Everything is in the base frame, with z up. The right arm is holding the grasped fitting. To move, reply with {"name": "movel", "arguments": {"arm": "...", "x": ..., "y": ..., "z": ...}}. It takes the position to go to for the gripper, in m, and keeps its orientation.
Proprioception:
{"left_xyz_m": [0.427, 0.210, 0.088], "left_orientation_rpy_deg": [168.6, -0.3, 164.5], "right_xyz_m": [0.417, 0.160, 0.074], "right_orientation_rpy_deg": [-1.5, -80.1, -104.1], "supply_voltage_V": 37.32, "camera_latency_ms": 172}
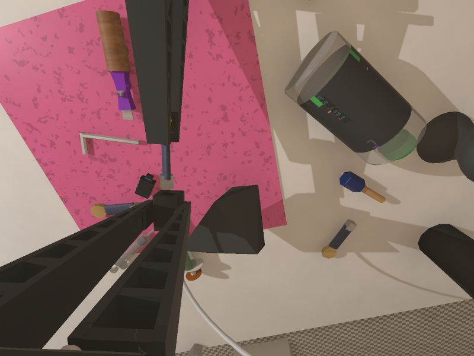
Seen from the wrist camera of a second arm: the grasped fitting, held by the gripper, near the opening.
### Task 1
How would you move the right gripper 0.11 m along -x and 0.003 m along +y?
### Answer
{"name": "movel", "arguments": {"arm": "right", "x": 0.307, "y": 0.163, "z": 0.074}}
